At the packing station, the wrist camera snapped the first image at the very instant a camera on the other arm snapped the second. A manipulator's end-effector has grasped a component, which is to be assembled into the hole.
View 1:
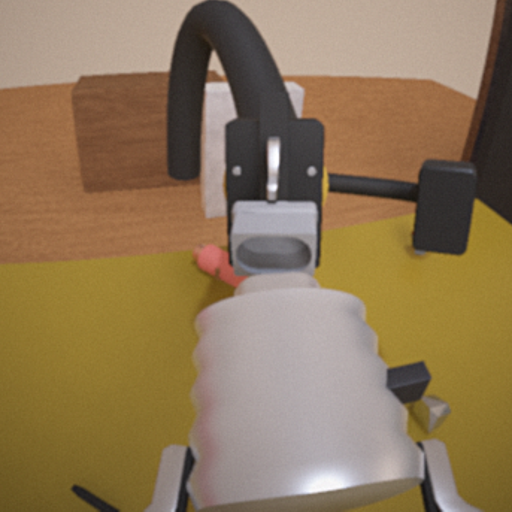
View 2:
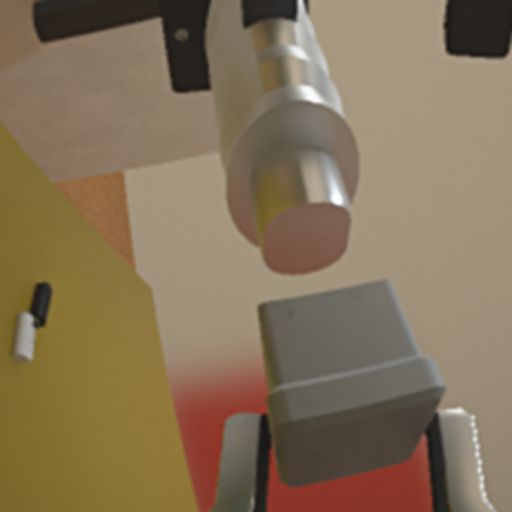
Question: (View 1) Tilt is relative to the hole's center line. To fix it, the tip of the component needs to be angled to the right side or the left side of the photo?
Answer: It needs to be angled to the right side.

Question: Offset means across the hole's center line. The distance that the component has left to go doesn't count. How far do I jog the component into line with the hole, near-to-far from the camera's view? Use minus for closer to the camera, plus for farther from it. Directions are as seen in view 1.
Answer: +2.2 mm

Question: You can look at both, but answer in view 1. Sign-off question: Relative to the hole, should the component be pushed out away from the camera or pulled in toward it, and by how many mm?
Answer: Out away from the camera, 2.2 mm

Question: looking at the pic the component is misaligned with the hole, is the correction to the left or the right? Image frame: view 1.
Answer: to the left
